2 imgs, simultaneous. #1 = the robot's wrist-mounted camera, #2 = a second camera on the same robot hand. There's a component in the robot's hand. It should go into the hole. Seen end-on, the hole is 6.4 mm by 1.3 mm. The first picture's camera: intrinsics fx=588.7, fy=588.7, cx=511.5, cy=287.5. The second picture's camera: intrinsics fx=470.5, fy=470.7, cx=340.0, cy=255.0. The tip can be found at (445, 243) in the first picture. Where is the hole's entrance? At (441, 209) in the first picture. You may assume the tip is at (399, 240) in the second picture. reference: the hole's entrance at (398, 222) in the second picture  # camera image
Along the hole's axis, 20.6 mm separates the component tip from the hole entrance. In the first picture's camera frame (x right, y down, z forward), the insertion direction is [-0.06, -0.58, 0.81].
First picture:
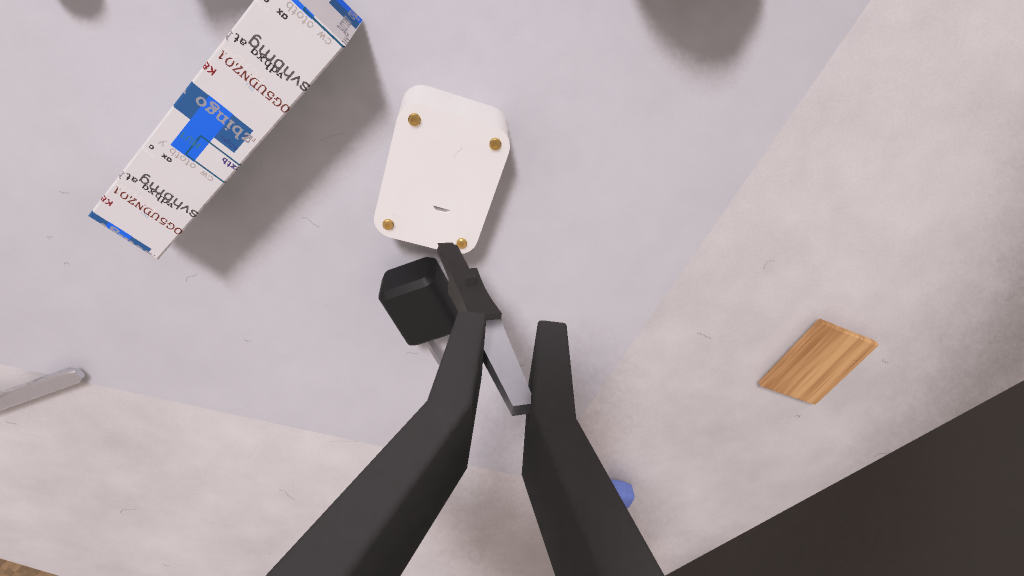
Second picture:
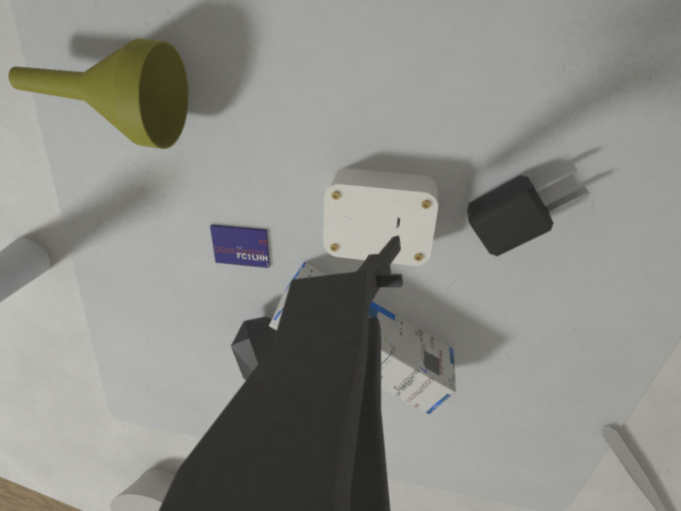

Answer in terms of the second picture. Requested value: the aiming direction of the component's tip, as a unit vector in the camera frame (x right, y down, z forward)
[0.35, -0.34, 0.87]
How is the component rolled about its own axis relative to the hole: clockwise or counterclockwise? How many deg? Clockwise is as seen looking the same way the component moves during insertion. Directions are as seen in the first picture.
14° counterclockwise
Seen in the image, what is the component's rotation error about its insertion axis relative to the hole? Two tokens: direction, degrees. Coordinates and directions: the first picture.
anticlockwise 14
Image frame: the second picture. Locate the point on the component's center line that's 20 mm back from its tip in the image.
(386, 256)
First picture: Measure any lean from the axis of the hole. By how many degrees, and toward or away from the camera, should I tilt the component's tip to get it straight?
10 degrees, toward the camera.
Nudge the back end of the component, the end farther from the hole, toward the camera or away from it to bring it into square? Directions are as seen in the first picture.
Away from it
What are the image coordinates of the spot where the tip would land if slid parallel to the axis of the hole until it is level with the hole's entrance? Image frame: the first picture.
(446, 214)
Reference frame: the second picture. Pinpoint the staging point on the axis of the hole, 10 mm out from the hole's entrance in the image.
(397, 233)
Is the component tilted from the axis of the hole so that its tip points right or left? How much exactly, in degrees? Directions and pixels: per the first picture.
11° left
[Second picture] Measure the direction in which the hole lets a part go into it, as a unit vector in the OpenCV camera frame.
[0.16, -0.52, 0.84]
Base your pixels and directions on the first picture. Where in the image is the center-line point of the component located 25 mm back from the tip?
(459, 275)
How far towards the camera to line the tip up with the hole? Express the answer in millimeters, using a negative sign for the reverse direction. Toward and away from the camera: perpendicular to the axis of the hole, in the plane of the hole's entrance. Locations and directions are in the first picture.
2
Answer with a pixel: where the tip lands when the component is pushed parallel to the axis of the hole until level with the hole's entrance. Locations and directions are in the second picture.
(401, 218)
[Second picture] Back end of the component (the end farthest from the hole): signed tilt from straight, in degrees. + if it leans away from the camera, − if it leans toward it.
-9°
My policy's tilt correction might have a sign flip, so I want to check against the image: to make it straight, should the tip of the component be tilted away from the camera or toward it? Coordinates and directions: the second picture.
The tip should be tilted toward the camera.
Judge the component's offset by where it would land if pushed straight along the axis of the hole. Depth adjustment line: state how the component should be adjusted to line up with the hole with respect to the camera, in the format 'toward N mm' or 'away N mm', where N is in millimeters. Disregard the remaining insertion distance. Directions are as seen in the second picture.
away 2 mm
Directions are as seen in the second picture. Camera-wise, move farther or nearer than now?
Farther
